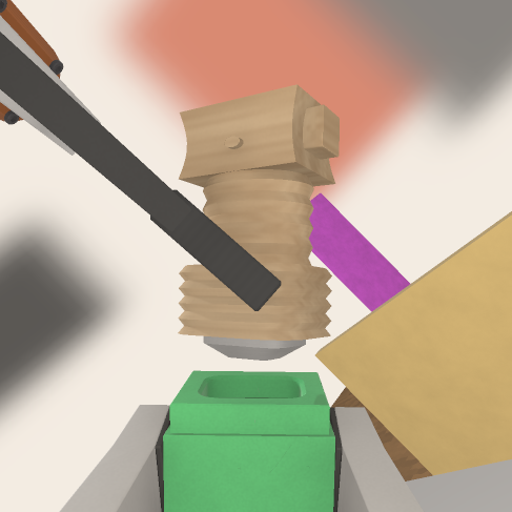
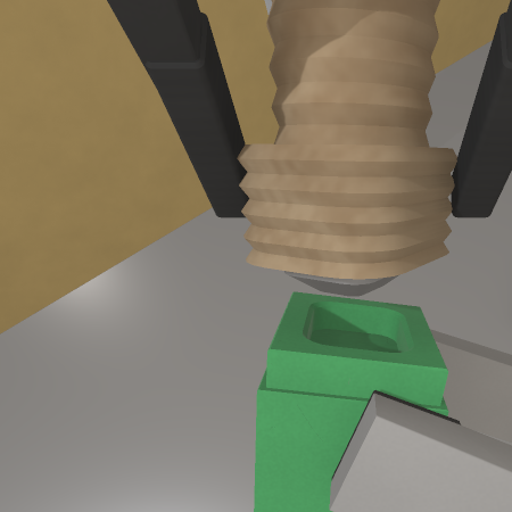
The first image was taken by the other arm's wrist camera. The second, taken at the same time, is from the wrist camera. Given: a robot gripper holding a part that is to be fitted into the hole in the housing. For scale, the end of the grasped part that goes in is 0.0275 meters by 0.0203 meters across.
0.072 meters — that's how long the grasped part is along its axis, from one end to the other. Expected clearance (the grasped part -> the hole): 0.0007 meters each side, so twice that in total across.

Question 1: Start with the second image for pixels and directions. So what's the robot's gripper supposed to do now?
Swing the part's tail end 6° right, pivoting on its leading end. Turn it 31° counterclockwise, as seen from its tail end. Move the part 2 mm right. Then slide it straight in.
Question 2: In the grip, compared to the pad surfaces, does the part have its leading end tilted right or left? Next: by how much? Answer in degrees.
Left, 1°
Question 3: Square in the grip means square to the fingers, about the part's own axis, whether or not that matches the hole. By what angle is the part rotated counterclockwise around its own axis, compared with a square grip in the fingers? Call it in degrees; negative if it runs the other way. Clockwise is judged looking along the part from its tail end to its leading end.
-31
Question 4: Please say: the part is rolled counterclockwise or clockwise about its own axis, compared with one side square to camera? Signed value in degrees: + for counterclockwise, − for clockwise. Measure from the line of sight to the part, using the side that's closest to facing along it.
-30
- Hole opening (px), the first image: [253, 385]
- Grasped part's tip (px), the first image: [254, 357]
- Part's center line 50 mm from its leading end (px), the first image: [257, 189]
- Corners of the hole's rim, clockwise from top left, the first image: [209, 375], [299, 376], [303, 397], [198, 396]
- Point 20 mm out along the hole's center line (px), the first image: [253, 319]
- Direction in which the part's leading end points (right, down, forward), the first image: [-0.02, 1.00, 0.01]
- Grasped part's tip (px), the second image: [352, 286]
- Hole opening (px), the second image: [358, 324]
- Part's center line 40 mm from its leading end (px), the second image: [355, 61]
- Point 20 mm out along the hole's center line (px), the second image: [370, 231]
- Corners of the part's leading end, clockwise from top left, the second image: [314, 290], [348, 277], [388, 283], [357, 297]
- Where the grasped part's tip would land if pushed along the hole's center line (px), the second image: [348, 322]
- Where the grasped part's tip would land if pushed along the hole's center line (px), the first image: [254, 383]
